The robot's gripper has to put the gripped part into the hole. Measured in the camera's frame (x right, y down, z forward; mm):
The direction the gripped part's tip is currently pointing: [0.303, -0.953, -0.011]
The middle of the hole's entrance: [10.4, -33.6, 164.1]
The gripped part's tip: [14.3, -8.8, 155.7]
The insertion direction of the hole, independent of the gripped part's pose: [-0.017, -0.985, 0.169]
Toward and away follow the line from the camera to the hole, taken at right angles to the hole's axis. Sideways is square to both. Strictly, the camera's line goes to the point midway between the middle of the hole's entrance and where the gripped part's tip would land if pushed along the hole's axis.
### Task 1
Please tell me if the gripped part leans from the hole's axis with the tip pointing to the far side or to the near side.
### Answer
Near side
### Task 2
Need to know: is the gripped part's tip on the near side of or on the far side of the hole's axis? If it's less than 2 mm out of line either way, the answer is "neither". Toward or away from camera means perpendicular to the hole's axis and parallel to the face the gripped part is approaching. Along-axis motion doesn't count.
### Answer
Near side
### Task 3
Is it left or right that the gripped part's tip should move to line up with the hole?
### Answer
Left
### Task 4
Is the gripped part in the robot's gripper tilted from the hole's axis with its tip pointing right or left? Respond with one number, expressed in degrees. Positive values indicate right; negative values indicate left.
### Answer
+19
